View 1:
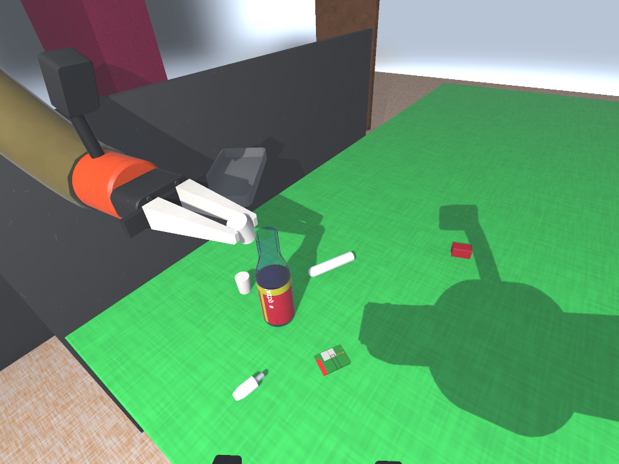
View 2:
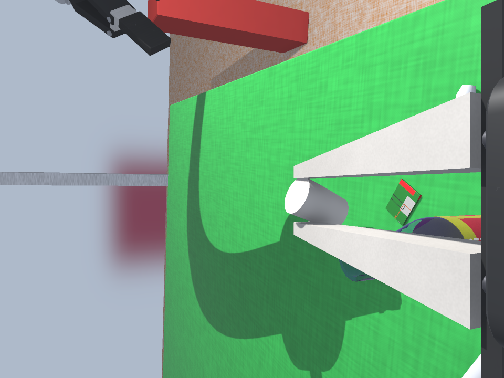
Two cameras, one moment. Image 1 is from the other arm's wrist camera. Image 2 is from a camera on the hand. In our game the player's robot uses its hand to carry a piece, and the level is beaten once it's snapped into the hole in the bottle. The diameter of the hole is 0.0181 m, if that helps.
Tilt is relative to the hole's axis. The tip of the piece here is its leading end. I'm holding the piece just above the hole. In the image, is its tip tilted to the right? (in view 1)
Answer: Yes
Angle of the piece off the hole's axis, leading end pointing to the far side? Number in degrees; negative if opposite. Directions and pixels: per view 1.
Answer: 16
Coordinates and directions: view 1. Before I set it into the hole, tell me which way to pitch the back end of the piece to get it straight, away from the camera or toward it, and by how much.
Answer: Away from the camera by 16°
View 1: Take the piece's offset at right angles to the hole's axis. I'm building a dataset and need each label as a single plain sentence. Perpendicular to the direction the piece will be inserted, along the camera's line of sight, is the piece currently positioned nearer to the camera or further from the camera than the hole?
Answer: It is positioned nearer to the camera.
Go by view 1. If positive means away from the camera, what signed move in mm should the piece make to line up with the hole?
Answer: +16 mm
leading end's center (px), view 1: (247, 236)
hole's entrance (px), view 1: (266, 233)
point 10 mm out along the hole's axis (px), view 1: (264, 225)
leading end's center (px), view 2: (336, 213)
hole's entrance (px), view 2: (352, 258)
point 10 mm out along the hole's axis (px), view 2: (336, 260)
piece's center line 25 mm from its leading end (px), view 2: (296, 194)
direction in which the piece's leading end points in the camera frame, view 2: [0.84, 0.37, 0.39]
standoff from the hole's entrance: 11 mm
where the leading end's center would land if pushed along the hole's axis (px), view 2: (355, 212)
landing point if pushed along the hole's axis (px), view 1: (249, 246)
